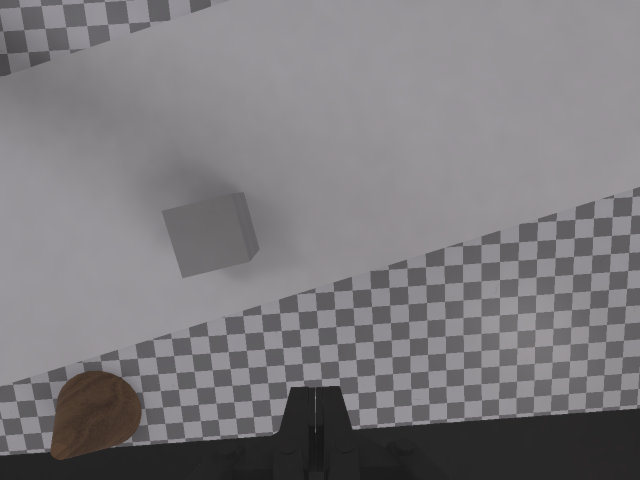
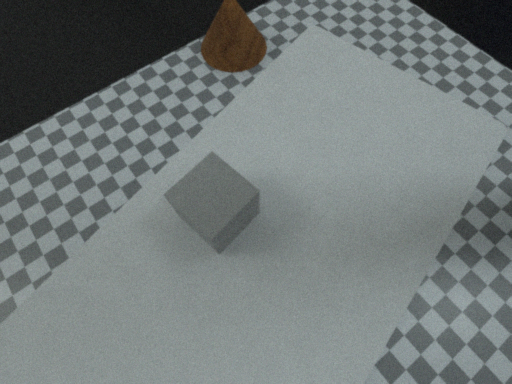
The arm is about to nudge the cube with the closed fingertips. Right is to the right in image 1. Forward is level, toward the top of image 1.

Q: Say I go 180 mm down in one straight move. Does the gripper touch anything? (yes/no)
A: no
